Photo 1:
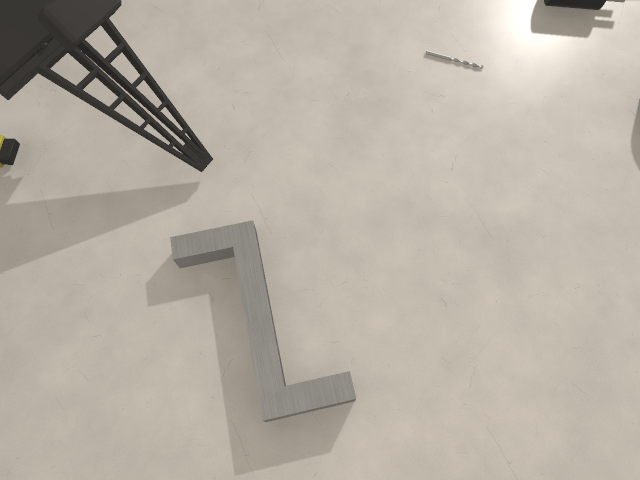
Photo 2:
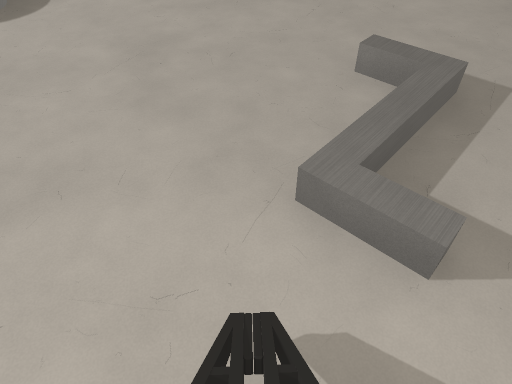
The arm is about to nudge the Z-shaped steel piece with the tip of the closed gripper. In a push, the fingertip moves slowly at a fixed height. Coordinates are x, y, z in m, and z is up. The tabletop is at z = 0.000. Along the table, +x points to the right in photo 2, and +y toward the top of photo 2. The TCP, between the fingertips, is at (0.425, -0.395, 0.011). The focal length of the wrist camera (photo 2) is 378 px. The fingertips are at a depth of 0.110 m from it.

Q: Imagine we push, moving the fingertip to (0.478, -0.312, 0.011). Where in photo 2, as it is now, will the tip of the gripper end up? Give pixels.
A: (373, 144)

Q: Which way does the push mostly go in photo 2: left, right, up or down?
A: up

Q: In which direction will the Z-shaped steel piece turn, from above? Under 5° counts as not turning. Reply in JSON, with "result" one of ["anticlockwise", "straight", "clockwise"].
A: {"result": "straight"}
